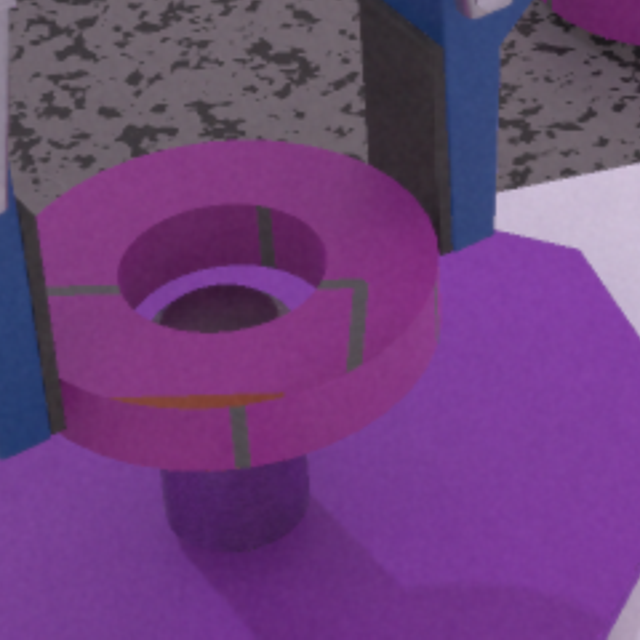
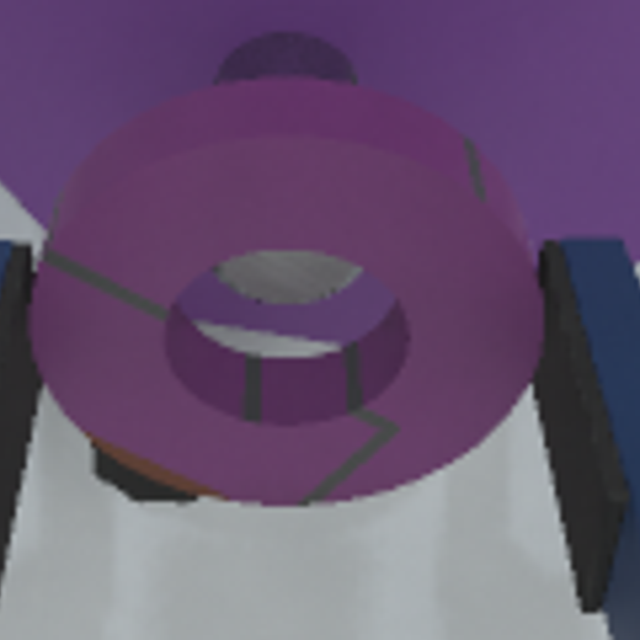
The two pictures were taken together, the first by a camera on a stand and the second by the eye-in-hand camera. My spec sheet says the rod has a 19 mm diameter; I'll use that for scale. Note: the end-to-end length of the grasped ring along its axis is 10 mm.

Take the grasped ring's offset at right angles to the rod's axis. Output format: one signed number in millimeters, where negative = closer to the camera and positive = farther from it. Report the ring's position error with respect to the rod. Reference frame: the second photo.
2.7
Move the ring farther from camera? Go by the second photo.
No
